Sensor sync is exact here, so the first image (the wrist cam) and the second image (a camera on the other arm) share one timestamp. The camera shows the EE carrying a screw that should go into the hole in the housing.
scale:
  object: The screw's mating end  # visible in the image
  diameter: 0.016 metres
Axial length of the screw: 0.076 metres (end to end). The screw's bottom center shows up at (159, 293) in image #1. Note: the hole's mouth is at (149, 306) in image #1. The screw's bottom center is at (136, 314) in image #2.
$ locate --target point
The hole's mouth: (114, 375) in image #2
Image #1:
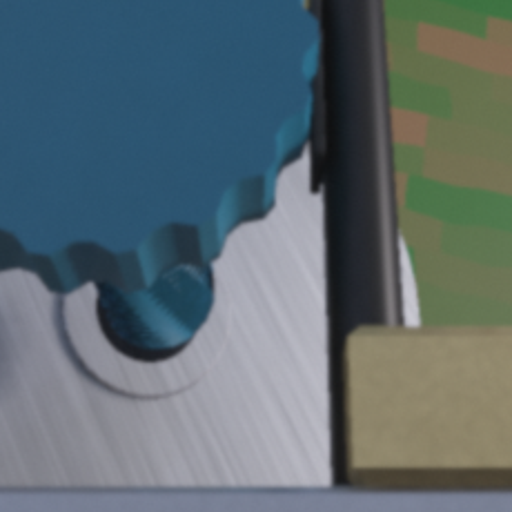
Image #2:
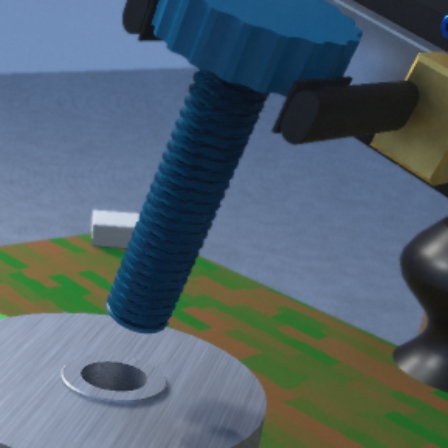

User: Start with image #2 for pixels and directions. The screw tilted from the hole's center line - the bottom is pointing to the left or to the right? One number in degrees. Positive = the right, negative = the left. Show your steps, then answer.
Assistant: Bottom at (136, 314)
50 mm back along its center line: (214, 125)
If it were straight, that would be at (162, 101)
The difference has a component of 53.0 px to the right
At about 4.77 px/mm, that's 53.0 / 4.77 = 11.1 mm
Its top leans asin(11.1 / 50) = 13° that way, so its bottom points to the left
=> -13
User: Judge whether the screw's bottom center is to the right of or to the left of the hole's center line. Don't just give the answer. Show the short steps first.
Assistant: Bottom at (136, 314), hole at (114, 375)
Gap along the axis ≈ 16.6 mm
Pushed straight in, it lands at (128, 376)
Its miss has a component of 14.2 px to the right
Scale that way ≈ 4.07 px/mm
Offset = 14.2 / 4.07 = 3.5 mm
=> right
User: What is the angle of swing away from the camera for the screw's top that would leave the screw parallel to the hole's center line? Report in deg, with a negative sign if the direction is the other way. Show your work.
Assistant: If it were straight, the screw would be seen about 68° from end-on
It's seen about 57° from end-on
Its top leans 68 - 57 = 11° nearer to the camera, so its bottom points further from the camera
=> 11
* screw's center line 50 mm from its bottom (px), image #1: (124, 154)
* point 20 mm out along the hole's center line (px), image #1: (181, 267)
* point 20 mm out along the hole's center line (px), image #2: (122, 300)
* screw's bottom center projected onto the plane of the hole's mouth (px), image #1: (134, 324)
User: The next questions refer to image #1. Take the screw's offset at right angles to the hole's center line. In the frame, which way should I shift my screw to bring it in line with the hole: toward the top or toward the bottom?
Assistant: top
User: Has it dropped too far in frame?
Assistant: Yes
